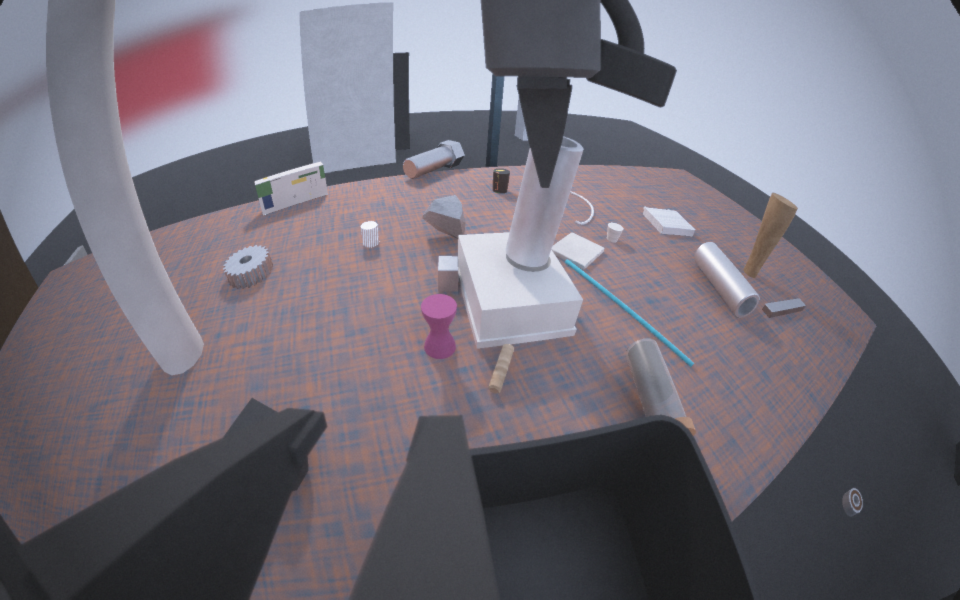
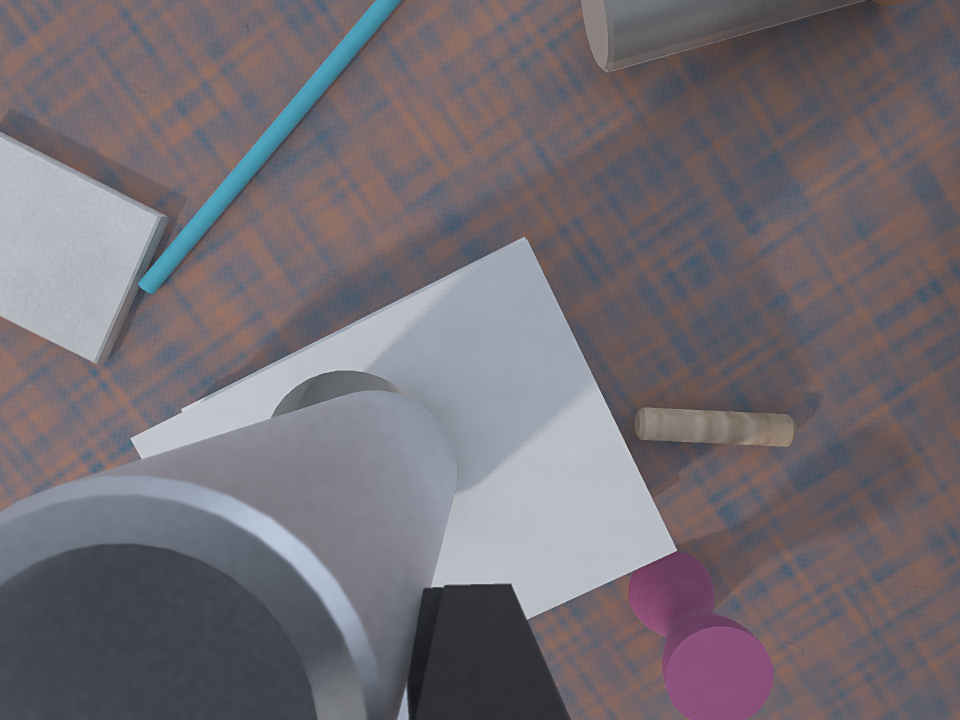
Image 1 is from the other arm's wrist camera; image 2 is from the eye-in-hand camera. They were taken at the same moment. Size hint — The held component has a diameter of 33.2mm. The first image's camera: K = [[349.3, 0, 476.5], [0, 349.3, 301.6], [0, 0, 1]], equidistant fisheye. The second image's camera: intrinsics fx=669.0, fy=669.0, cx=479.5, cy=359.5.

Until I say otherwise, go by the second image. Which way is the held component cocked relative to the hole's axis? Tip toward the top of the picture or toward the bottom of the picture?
Down
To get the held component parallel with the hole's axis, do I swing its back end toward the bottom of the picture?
Yes
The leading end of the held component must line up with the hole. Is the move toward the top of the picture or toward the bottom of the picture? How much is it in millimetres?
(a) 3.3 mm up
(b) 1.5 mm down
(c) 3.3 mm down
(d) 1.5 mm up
d
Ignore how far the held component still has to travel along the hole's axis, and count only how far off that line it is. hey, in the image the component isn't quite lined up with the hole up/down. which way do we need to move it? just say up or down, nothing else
up
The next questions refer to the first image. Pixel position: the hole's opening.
(528, 258)
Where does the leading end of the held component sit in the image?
(526, 253)
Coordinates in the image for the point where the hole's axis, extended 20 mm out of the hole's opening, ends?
(532, 236)
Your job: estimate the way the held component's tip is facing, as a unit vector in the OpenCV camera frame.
[-0.15, 0.72, 0.68]
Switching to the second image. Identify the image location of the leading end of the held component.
(373, 473)
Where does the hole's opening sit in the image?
(348, 455)
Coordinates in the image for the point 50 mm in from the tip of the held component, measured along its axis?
(302, 548)
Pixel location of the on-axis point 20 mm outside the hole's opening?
(324, 483)
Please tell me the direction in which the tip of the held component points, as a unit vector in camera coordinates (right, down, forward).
[0.02, -0.02, 1.00]
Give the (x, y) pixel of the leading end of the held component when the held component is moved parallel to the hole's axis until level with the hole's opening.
(380, 462)
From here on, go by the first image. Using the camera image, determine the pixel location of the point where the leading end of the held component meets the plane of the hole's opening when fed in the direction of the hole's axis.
(525, 262)
